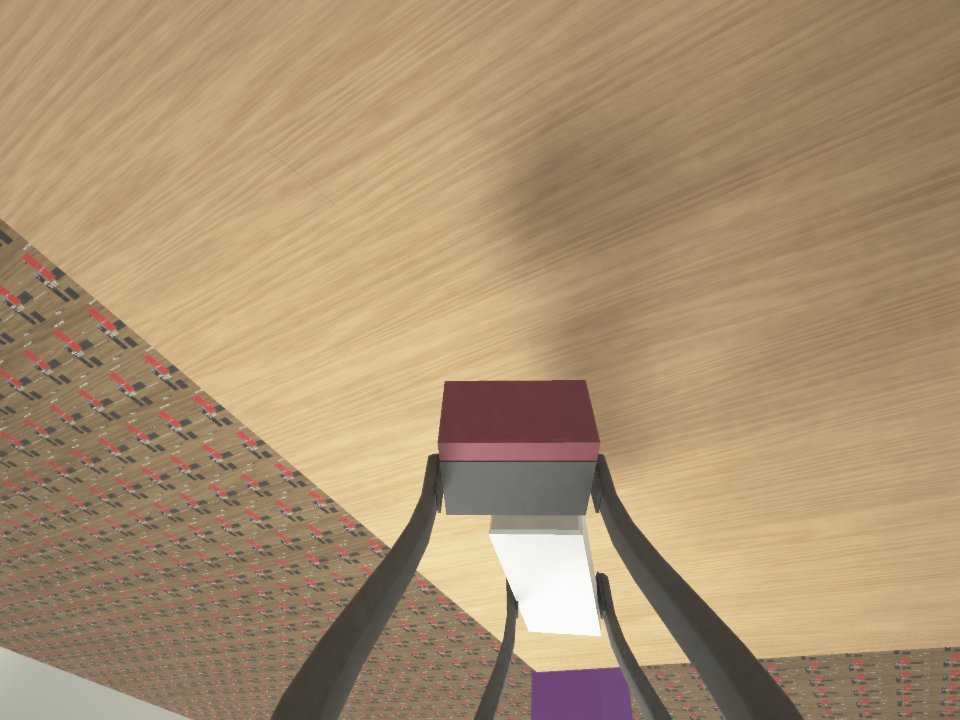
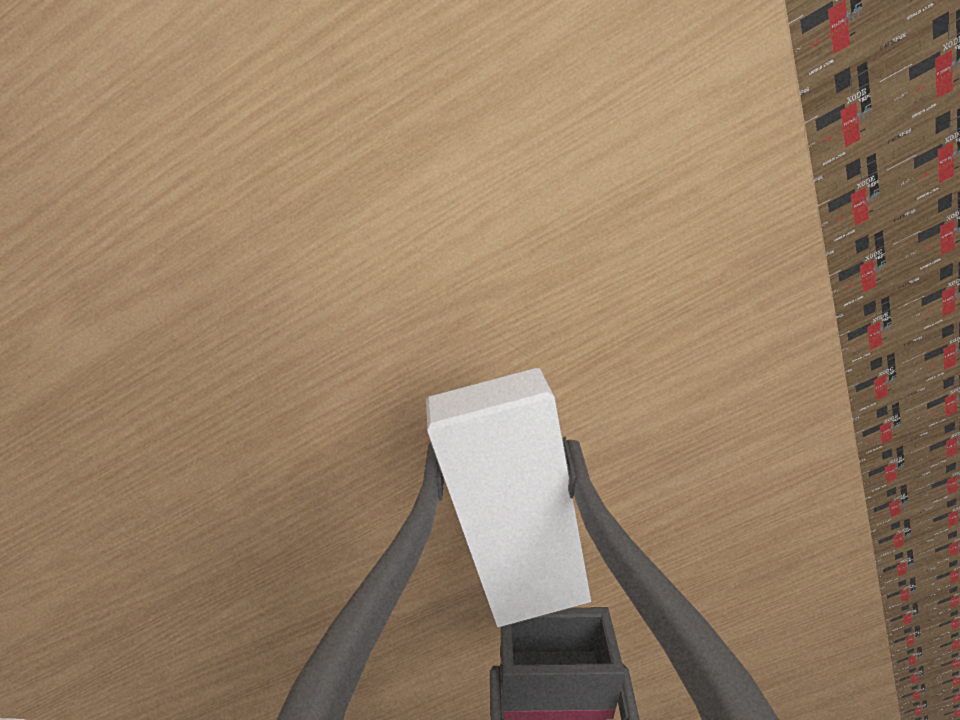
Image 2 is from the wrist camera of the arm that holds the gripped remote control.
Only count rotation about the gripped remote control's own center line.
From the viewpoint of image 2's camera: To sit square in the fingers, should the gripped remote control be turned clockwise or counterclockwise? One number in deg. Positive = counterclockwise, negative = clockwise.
-7

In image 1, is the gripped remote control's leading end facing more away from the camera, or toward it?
Toward
